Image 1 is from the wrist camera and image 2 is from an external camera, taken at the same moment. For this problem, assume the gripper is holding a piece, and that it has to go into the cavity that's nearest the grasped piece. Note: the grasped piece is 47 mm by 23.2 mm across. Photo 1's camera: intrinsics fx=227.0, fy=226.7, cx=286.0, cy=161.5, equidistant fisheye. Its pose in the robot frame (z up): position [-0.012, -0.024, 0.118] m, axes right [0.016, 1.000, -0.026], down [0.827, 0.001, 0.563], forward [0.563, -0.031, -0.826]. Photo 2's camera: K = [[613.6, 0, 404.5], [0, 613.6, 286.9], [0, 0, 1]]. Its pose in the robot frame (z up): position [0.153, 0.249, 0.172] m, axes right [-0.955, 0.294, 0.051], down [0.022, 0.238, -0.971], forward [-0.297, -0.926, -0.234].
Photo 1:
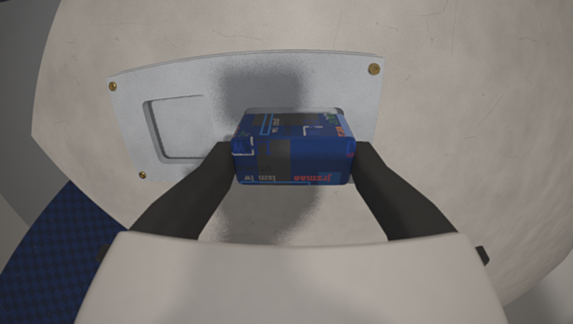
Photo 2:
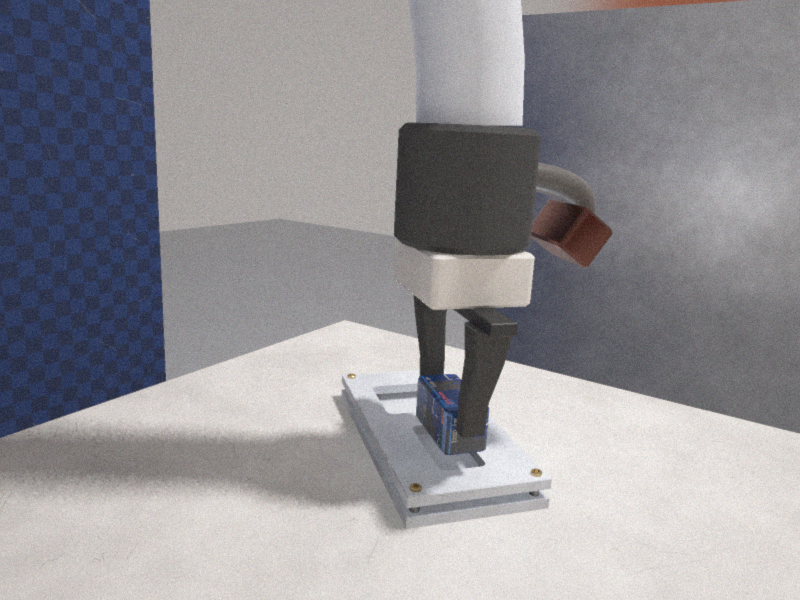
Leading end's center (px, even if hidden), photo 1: (293, 135)
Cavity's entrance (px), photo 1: (294, 130)
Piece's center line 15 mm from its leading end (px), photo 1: (293, 152)
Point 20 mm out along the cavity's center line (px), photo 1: (294, 151)
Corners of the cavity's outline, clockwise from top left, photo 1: (243, 107), (344, 107), (339, 151), (248, 151)
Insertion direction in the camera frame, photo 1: [0.03, -0.56, 0.83]
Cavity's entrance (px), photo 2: (447, 444)
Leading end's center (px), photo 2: (448, 432)
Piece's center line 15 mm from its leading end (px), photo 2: (450, 406)
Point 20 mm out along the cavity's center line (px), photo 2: (449, 409)
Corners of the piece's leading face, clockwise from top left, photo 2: (416, 415), (452, 412), (485, 451), (445, 455)
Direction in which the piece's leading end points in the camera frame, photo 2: [-0.05, 0.97, 0.23]
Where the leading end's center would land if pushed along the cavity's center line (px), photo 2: (448, 444)
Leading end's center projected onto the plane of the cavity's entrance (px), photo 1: (293, 128)

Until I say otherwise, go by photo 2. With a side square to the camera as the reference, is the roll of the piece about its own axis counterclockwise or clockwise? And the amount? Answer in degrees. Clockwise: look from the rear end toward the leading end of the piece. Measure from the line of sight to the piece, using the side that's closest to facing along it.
23.0° counterclockwise

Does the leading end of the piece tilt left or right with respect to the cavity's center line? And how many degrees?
0.0°

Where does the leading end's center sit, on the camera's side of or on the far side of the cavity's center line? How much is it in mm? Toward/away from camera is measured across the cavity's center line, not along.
1 mm to the far side

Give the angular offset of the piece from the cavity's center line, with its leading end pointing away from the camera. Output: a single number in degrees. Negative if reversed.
-0.1
